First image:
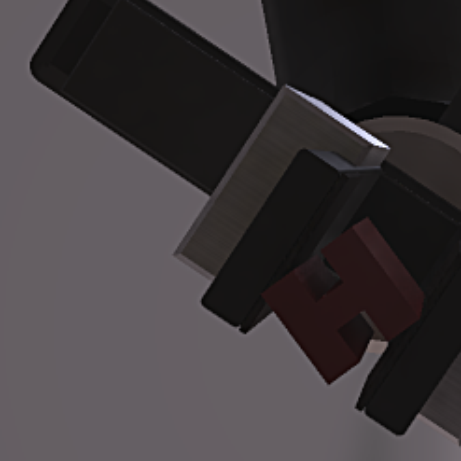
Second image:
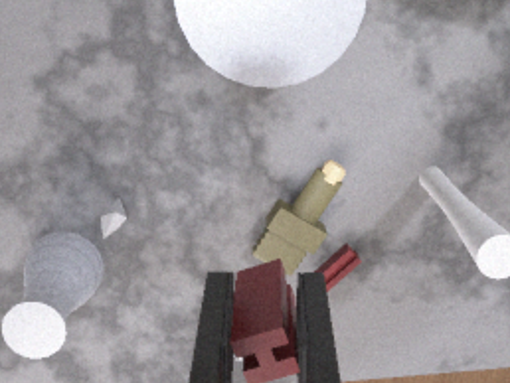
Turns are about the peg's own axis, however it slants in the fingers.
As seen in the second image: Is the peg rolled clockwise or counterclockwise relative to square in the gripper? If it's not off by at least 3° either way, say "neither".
Counterclockwise
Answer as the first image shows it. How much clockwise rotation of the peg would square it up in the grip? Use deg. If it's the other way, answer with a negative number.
-20
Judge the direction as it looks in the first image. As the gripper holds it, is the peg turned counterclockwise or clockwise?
Clockwise
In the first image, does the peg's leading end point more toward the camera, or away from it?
Toward
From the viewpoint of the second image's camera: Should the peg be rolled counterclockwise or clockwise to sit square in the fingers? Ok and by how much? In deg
Clockwise, 20°
